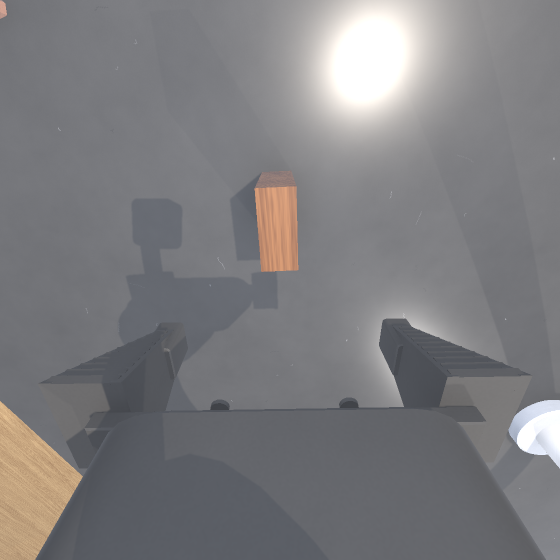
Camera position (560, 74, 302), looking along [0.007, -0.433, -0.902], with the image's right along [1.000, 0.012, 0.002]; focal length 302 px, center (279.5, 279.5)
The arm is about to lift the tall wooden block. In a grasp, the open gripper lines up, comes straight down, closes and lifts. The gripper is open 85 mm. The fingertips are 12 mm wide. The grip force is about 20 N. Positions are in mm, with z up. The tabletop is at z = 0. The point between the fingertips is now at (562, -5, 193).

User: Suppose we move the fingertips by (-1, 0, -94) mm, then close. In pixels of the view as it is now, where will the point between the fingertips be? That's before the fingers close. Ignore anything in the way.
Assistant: (280, 256)

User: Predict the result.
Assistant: The fingers miss it, and close on air.

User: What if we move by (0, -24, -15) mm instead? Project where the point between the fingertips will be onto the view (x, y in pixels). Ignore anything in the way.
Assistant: (281, 355)

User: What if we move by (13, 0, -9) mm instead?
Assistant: (311, 323)

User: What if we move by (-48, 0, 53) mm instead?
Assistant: (113, 447)

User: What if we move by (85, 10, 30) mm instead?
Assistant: (537, 366)

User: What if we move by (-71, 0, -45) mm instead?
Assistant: (158, 286)

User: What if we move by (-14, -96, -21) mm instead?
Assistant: (257, 438)

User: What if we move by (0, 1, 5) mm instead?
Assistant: (283, 339)

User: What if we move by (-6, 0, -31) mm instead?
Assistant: (271, 299)
